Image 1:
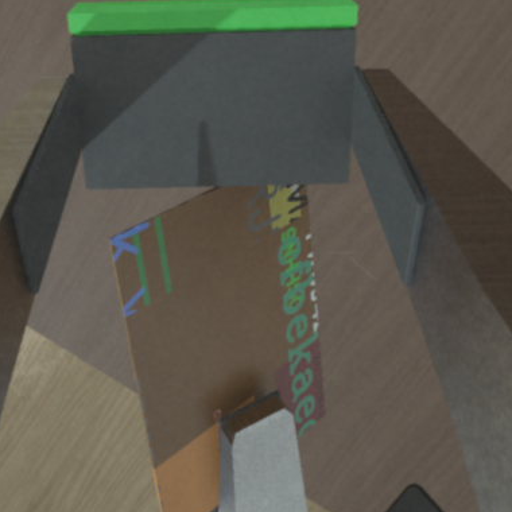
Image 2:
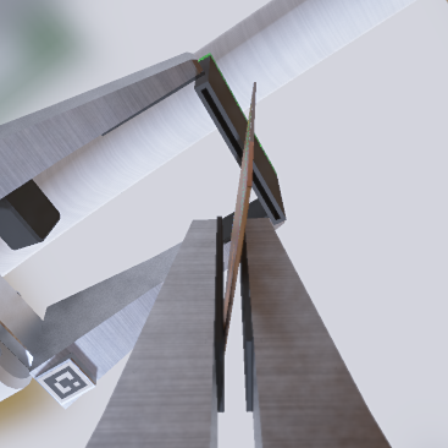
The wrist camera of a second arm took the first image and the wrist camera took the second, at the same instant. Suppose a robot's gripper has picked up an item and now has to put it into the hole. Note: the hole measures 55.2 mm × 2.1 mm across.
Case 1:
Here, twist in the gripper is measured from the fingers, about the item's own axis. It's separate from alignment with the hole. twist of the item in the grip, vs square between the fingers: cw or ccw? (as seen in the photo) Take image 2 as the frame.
cw

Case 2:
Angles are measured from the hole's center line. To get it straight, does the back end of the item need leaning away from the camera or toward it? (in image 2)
Away from the camera

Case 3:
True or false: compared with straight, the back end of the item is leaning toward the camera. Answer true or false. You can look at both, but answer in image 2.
true

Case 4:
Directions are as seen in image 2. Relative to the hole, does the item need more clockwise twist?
No.

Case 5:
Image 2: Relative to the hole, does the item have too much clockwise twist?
Yes.

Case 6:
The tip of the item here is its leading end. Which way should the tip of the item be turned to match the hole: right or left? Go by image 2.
Left
